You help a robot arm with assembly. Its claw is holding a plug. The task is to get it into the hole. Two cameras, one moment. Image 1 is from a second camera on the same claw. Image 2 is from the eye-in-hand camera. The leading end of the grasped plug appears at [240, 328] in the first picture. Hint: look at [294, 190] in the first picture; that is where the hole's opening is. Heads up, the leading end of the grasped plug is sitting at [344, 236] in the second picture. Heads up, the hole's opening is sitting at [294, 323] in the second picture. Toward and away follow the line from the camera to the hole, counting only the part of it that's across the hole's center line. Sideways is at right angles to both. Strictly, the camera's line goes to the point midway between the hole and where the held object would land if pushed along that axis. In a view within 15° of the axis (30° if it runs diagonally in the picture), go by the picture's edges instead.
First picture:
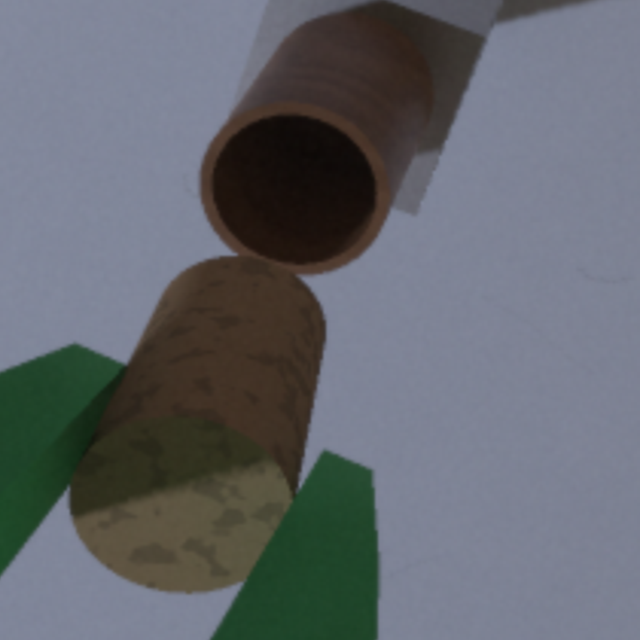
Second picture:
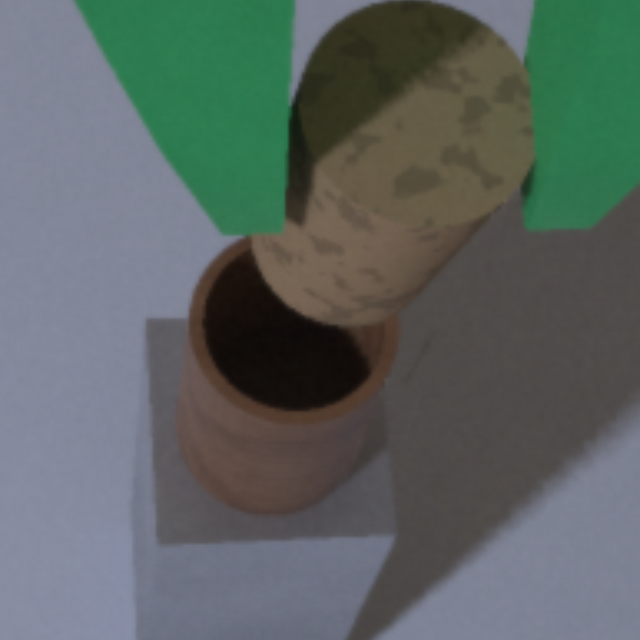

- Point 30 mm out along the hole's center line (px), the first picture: [218, 324]
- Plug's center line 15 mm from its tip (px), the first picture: [208, 425]
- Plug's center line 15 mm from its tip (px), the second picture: [385, 167]
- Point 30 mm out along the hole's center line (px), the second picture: [328, 186]
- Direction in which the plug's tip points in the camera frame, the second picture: [-0.15, 0.37, 0.92]
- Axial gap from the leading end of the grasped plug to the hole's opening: 25 mm
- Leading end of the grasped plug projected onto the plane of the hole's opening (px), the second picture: [313, 346]
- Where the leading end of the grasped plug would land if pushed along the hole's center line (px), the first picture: [302, 214]

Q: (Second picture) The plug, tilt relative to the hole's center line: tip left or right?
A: Left

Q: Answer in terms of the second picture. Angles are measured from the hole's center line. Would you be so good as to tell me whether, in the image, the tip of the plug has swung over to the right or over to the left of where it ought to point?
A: It has swung 6° over to the left.

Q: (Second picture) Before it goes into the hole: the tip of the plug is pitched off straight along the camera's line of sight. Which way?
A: Away from the lens

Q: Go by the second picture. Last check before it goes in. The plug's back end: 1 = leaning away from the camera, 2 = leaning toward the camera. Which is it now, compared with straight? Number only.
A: 2

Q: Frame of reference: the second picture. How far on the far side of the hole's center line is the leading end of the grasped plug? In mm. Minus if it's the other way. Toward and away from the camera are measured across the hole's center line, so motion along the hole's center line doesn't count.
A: -2

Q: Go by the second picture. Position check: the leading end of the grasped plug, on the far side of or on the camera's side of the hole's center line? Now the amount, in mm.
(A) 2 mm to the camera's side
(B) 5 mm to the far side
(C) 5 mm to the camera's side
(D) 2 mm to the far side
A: A

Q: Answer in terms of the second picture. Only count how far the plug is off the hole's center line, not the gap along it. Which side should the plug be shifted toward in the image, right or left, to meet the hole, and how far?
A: Left, 2 mm

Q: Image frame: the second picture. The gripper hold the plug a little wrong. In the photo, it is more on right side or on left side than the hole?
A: Right side
